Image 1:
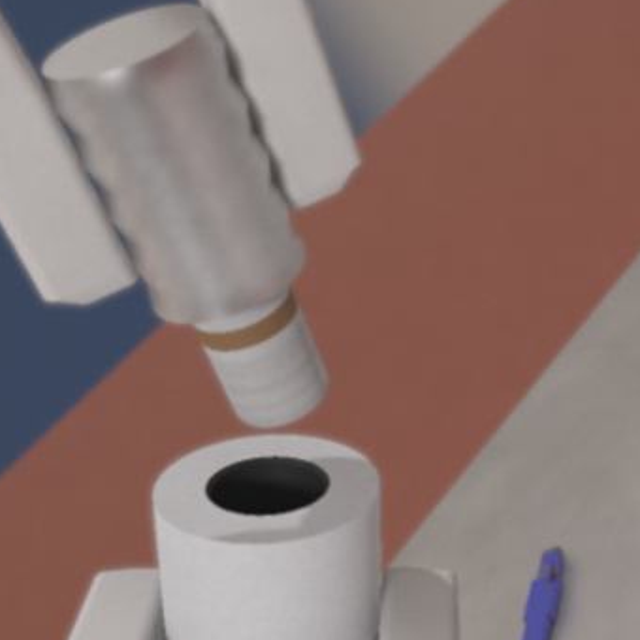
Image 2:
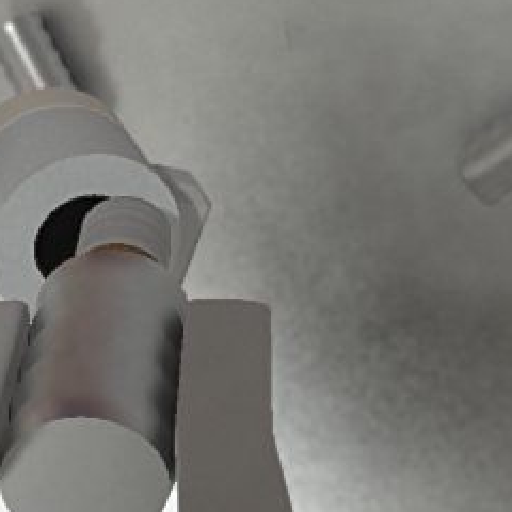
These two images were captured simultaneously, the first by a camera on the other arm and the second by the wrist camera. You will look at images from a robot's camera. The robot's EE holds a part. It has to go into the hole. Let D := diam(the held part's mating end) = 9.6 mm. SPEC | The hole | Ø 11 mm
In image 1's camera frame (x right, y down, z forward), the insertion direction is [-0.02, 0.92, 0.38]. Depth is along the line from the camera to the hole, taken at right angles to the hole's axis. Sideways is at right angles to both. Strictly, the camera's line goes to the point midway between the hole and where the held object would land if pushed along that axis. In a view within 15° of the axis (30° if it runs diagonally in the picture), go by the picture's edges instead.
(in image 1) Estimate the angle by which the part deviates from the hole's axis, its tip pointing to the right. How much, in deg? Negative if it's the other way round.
17.6
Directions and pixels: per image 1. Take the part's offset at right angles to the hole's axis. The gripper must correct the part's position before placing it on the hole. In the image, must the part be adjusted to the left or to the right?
To the left
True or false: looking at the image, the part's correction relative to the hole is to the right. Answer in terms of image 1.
False
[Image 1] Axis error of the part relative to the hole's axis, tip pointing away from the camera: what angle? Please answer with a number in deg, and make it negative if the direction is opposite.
10.8
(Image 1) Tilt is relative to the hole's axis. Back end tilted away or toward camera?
toward
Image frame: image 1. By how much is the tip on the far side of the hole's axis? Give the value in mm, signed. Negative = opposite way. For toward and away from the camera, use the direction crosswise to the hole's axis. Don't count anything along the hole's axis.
4.7
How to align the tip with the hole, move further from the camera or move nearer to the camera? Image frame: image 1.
Nearer
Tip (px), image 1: [283, 396]
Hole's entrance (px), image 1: [267, 484]
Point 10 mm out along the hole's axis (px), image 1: [263, 390]
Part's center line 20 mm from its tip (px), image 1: [206, 224]
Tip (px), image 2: [127, 233]
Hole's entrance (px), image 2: [87, 244]
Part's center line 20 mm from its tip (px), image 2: [107, 350]
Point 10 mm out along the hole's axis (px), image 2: [108, 285]
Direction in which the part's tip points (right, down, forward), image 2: [-0.03, -0.41, 0.91]
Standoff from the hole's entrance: 7.1 mm
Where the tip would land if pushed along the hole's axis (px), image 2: [111, 206]
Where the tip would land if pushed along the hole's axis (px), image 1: [286, 460]
